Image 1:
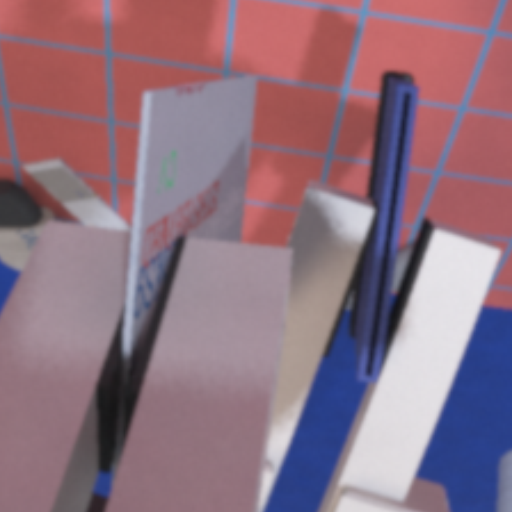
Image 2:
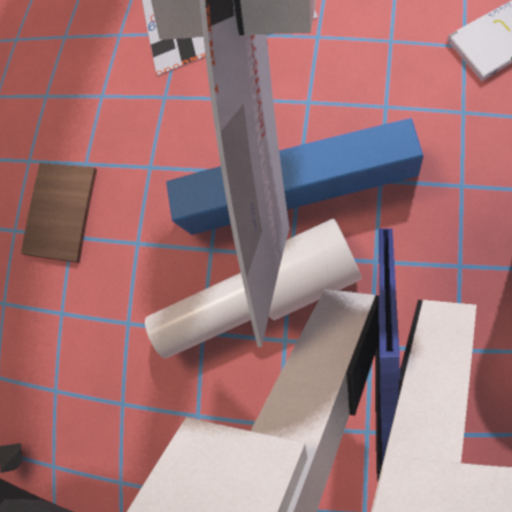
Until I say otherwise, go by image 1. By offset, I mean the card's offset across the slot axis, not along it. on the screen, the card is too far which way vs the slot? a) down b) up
b
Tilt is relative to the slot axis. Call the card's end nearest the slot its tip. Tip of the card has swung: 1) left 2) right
2
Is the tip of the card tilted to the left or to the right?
The tip is tilted to the right.
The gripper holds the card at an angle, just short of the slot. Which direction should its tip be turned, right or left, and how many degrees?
Left, 3 degrees
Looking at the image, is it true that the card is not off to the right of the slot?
Yes
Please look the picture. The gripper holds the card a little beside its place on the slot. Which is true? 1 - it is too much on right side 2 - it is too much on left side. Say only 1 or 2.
2
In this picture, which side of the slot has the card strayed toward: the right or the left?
It has strayed toward the left.
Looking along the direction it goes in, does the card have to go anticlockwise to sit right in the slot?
No
